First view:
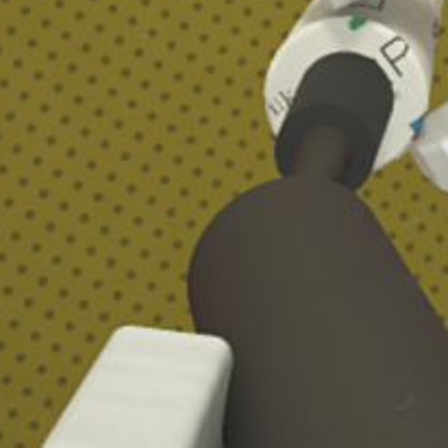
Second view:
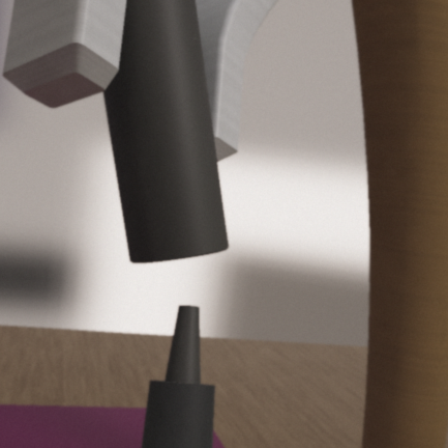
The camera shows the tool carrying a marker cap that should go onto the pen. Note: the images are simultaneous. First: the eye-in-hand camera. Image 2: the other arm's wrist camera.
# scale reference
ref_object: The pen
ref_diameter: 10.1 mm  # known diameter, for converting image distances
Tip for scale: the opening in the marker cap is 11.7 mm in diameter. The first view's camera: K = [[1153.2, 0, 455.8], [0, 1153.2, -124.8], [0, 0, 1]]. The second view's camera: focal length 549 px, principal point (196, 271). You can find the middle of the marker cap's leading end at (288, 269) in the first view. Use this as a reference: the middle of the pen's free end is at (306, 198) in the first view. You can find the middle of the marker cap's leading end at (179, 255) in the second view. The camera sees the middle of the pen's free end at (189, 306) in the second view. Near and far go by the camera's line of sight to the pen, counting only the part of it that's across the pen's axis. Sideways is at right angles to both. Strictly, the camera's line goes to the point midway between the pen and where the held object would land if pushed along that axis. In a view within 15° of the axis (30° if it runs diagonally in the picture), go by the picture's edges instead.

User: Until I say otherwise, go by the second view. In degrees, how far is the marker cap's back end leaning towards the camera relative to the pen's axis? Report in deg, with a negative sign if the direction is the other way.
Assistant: 17
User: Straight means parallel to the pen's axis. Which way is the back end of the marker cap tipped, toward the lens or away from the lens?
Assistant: Toward the lens
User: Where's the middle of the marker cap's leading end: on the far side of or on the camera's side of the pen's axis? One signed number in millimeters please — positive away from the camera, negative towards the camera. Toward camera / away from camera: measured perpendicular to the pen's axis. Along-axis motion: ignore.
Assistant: 1.5
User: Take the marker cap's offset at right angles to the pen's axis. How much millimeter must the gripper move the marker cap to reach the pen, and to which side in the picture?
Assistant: 2.0 mm to the right
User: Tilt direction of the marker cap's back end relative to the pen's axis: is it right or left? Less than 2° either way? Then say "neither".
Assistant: Left
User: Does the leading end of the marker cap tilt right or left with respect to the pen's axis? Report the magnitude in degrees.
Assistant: 13° right
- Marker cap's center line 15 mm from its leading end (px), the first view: (336, 383)
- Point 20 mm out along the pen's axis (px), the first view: (259, 321)
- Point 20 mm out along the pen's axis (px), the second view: (200, 172)
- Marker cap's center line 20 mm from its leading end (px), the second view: (159, 117)
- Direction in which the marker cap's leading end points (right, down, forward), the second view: [0.14, 0.98, 0.11]
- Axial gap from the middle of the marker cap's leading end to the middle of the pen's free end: 7.5 mm
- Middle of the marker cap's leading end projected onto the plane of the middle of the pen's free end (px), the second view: (175, 306)
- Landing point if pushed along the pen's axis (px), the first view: (303, 228)
